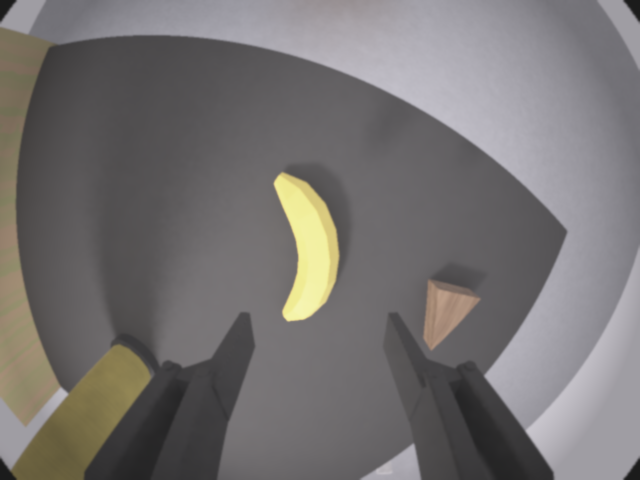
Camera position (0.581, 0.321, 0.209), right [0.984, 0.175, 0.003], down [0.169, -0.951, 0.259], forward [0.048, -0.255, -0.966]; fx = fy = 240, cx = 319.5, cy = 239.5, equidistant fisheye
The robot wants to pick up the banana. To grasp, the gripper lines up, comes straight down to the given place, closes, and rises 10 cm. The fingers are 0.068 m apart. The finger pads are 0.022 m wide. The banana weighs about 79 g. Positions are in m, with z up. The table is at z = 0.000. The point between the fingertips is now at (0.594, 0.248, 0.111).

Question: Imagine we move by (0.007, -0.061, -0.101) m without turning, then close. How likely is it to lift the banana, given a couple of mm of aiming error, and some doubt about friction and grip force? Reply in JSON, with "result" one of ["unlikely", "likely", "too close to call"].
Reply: {"result": "too close to call"}

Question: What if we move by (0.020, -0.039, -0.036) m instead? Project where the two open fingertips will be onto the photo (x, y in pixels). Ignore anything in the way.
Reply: (289, 348) and (383, 346)

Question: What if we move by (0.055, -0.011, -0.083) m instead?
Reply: (340, 293) and (416, 290)

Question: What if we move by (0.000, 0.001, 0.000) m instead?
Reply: (252, 329) and (385, 329)

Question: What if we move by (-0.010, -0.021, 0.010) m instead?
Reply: (230, 366) and (359, 370)
